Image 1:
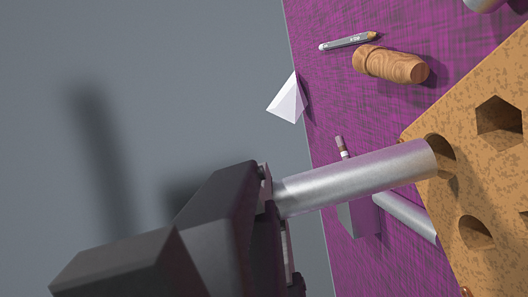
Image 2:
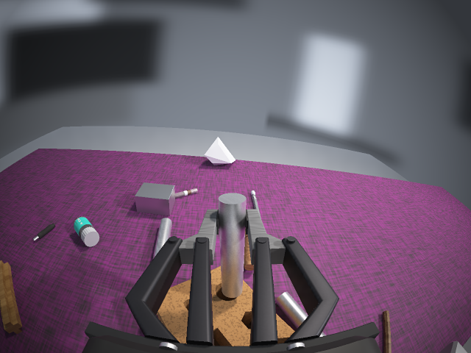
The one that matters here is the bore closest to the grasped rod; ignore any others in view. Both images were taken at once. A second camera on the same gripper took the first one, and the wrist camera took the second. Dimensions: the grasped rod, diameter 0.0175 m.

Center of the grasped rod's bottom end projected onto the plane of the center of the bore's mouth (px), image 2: (230, 294)
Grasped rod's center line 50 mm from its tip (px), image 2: (232, 245)
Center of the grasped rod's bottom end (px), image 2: (232, 290)
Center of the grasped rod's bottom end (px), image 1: (426, 157)
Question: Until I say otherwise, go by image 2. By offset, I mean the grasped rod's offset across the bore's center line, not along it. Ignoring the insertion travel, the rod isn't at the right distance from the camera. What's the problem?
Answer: It's too close to the camera.
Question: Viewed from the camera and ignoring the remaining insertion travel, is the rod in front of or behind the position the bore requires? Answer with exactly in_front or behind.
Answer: in_front
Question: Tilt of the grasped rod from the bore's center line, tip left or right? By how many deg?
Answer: Right, 8°
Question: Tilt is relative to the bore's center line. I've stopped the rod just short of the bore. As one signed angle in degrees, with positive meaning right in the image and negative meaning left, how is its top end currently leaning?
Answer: -8°
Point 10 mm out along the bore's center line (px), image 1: (416, 162)
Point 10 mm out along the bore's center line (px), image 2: (228, 284)
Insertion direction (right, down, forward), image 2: [-0.12, 0.88, 0.46]
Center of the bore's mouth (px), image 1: (437, 157)
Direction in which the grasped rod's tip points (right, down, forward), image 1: [0.95, -0.30, -0.11]
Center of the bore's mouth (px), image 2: (226, 290)
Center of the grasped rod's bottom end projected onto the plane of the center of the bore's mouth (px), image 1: (444, 152)
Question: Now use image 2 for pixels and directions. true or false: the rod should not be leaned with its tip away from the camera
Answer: false
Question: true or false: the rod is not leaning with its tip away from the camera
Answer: true
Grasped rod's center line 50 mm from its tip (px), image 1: (312, 190)
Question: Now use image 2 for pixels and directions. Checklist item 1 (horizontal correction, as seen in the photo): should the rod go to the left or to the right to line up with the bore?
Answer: Left
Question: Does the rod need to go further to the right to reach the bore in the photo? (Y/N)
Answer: N
